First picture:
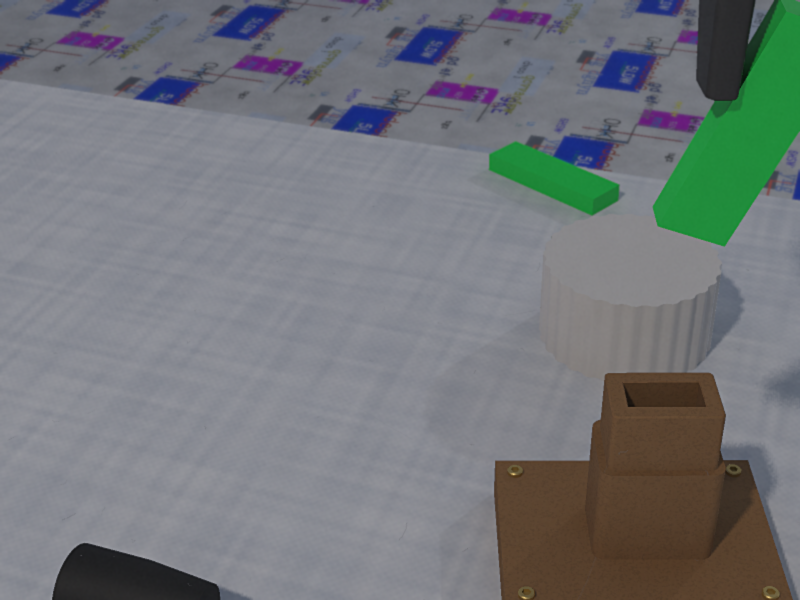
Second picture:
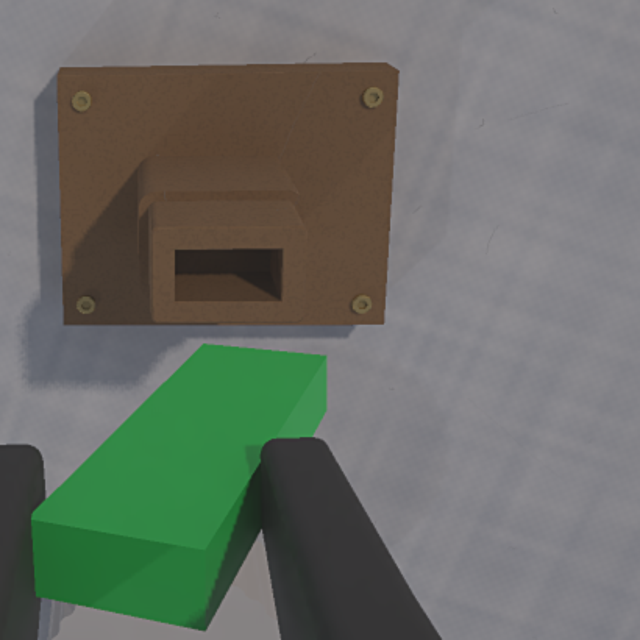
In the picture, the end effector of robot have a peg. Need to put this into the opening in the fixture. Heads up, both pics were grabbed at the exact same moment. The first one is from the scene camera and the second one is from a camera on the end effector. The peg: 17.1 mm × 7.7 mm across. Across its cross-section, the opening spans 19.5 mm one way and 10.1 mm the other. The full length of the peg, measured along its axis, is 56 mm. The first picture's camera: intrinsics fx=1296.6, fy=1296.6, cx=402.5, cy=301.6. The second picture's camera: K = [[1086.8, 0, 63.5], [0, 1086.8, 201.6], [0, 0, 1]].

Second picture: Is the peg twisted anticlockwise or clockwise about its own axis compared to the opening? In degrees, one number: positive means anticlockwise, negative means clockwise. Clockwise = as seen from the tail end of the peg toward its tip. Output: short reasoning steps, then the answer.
Across its tip, its midline runs from [203, 369] to [327, 383]
Matched to the opening, that would run from [203, 368] to [327, 385]
So it's rolled about 2° anticlockwise
Answer: +2

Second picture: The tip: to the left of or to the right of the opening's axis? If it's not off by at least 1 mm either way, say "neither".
right

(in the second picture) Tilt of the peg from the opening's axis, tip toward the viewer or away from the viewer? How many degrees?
away, 11°

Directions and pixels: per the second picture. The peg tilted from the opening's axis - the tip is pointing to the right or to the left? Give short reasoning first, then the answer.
Tip at [263, 376]
50 mm back along its center line: [137, 541]
If it were straight, that would be at [328, 607]
The difference has a component of 168.2 px to the left
At about 10.66 px/mm, that's 168.2 / 10.66 = 15.8 mm
Its tail end leans asin(15.8 / 50) = 18° that way, so its tip points to the right
Answer: right

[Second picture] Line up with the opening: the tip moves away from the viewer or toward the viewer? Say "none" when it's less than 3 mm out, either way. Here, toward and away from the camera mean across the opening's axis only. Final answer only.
away

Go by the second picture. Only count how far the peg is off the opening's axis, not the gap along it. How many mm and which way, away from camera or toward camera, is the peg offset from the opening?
3.7 mm toward the camera.
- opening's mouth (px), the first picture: [664, 393]
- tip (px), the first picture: [688, 226]
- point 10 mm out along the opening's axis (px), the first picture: [668, 362]
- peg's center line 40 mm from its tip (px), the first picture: [777, 82]
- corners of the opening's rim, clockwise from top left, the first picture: [623, 381], [699, 381], [706, 406], [628, 406]
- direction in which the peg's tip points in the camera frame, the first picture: [-0.34, 0.73, 0.60]
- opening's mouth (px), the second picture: [228, 276]
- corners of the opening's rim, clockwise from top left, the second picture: [174, 250], [282, 249], [281, 301], [174, 302]
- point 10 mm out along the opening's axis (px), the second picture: [233, 295]
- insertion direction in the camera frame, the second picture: [0.06, -0.27, 0.96]
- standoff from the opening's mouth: 51.4 mm
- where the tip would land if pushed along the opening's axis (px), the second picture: [229, 255]
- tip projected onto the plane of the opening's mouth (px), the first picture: [665, 403]

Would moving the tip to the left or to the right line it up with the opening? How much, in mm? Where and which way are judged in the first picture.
left, 0.7 mm

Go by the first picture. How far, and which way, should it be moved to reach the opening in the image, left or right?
0.7 mm left
